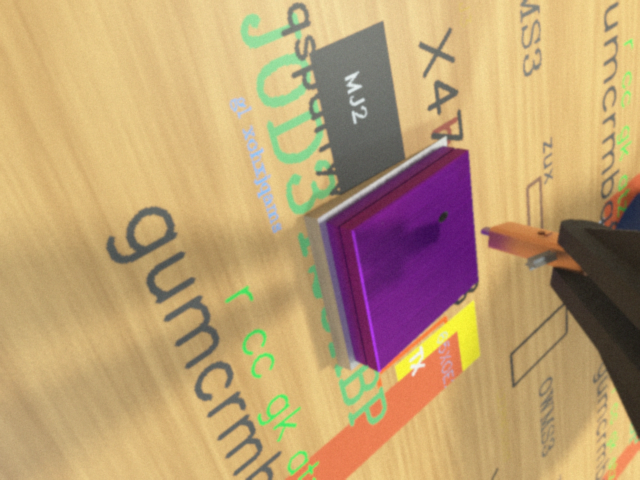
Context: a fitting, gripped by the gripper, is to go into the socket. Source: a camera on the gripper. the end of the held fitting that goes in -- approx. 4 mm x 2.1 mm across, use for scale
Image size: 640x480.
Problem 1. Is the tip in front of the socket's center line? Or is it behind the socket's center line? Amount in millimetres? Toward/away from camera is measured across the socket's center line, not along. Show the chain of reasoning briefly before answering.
Tip at (484, 230), socket at (443, 216)
Gap along the axis ≈ 10.8 mm
Pushed straight in, it lands at (450, 222)
Its miss has a component of 8.4 px away from the viewer
Scale that way ≈ 1.96 px/mm
Offset = 8.4 / 1.96 = 4.3 mm
=> 4.3 mm behind

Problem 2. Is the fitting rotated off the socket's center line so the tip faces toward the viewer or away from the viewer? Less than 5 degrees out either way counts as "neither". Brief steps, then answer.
If it were straight, the fitting would be seen about 61° from end-on
It's seen about 58° from end-on
Its back end leans 61 - 58 = 3° toward the viewer, so its tip points away from the viewer
=> neither

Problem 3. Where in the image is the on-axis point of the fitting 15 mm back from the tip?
(535, 244)

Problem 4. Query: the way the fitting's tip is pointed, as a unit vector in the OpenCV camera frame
[-0.65, -0.23, 0.73]

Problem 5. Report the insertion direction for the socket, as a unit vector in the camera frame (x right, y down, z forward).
[-0.70, -0.23, 0.68]

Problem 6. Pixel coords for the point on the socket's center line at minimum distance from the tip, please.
(477, 225)

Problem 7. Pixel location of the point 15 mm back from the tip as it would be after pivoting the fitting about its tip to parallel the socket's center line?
(537, 243)

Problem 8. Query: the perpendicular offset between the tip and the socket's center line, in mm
4.4
